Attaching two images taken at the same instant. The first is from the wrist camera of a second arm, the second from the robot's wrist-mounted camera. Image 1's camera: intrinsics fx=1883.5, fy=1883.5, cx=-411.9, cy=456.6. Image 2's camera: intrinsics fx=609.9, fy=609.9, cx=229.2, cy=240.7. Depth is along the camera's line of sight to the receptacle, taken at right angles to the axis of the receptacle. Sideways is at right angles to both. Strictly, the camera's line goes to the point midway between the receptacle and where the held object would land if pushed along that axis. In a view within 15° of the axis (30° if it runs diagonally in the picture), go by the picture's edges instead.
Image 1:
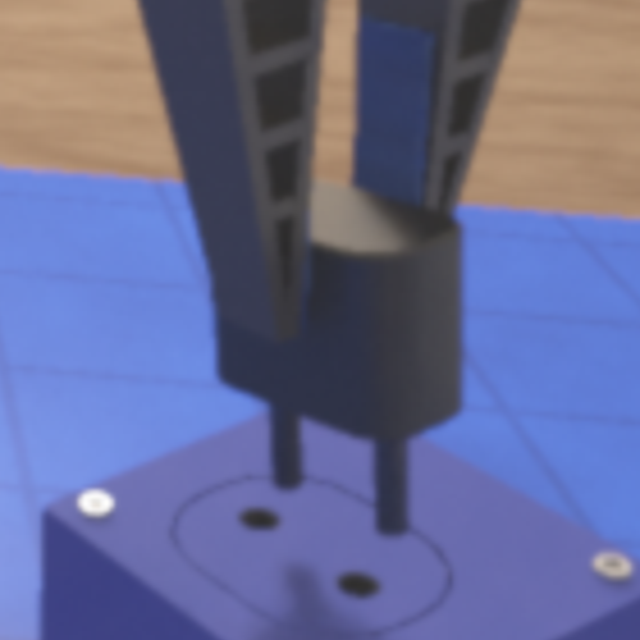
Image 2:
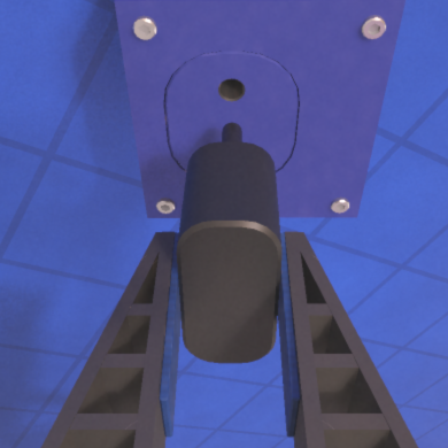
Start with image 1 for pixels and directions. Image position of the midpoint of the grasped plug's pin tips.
[338, 508]

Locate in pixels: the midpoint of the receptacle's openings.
[307, 550]

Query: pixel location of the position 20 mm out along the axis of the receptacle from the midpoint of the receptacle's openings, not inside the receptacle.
[322, 434]

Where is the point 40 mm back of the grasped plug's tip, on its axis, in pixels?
[330, 238]

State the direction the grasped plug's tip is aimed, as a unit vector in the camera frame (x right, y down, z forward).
[0.20, 0.89, 0.42]

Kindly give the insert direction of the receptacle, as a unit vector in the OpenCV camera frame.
[0.11, 0.83, 0.55]

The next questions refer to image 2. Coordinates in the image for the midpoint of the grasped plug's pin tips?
[231, 167]

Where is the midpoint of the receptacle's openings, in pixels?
[231, 124]

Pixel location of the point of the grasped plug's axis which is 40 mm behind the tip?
[229, 287]

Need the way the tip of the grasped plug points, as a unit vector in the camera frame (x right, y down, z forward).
[0.01, -0.63, 0.78]

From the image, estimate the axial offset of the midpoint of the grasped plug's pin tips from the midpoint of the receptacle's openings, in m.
0.0101 m

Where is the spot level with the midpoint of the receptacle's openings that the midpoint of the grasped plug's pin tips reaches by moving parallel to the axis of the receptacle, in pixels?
[231, 138]

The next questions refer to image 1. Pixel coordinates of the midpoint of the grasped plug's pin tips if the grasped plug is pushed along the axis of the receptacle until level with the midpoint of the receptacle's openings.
[330, 565]

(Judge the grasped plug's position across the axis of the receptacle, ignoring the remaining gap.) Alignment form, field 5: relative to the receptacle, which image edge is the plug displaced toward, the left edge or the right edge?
Right edge

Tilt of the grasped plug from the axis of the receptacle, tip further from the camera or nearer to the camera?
nearer

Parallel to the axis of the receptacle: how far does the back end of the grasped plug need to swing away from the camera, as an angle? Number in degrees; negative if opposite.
-6

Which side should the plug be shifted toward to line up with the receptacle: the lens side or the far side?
the far side

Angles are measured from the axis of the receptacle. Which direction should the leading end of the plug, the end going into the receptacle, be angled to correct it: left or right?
left

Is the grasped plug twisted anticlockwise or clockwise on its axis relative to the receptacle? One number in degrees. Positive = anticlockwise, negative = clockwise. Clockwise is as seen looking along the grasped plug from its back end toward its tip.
0

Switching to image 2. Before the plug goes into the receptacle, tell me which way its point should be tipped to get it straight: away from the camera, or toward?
Toward
